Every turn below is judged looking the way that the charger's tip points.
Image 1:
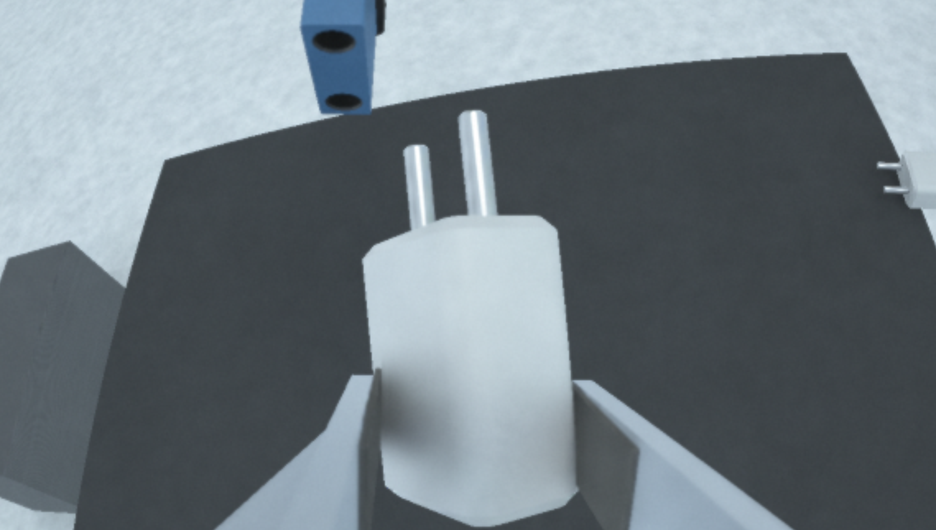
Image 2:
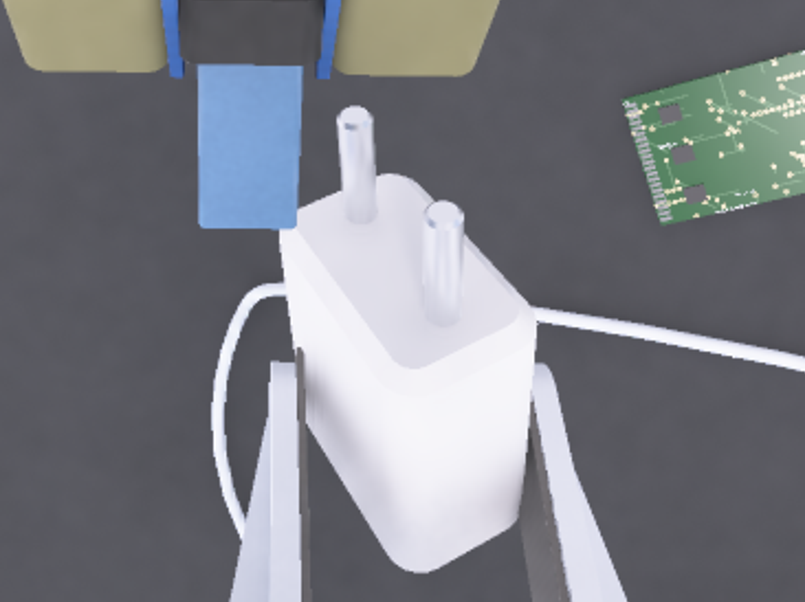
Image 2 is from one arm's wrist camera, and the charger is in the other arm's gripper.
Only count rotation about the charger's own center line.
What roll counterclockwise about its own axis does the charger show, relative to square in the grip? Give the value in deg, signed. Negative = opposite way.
-26
